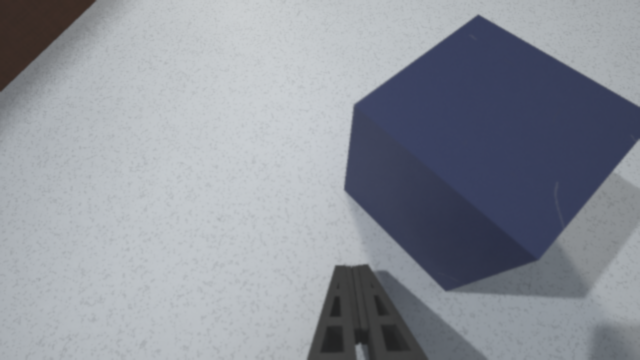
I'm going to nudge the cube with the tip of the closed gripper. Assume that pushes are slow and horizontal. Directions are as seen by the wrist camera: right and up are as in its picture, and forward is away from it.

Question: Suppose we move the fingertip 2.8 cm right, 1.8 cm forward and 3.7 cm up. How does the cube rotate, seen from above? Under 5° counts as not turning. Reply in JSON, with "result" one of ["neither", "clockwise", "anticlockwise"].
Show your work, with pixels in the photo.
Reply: The push goes from (351, 272) to (410, 176).
In the photo, it goes mostly up.
The center of mass is at (460, 162). Projected to the push's height, it's at (440, 188).
The push's line passes left of the center of mass.
Pushing up, left of the center of mass, turns it clockwise.
Answer: {"result": "clockwise"}

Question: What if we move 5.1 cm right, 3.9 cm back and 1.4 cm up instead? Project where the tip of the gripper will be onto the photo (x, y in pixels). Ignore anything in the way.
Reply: (568, 263)
